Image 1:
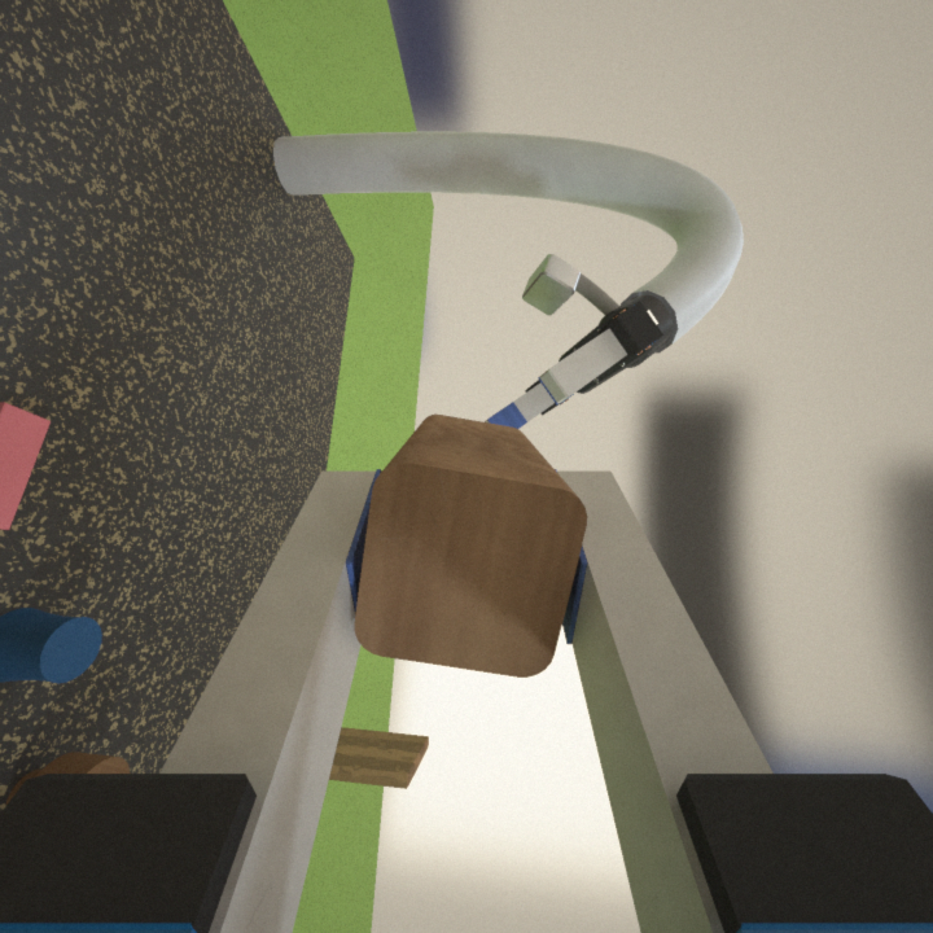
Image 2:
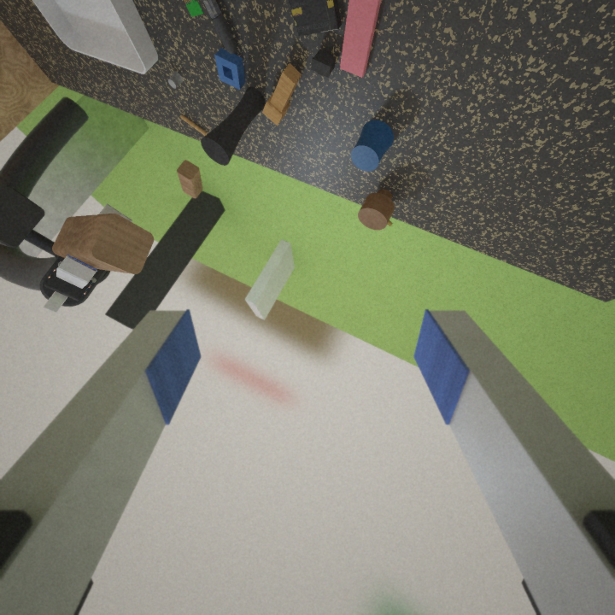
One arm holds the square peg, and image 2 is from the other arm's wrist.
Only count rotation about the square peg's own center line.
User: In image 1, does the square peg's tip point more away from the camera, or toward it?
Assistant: away

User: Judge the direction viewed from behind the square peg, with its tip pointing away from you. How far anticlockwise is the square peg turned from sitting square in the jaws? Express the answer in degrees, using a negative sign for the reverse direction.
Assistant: -10

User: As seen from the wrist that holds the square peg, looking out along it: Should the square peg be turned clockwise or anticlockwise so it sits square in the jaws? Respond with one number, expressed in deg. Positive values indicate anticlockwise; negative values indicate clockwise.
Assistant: 10

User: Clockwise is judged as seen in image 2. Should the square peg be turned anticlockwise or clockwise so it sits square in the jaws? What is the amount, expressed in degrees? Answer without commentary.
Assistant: 10 deg clockwise
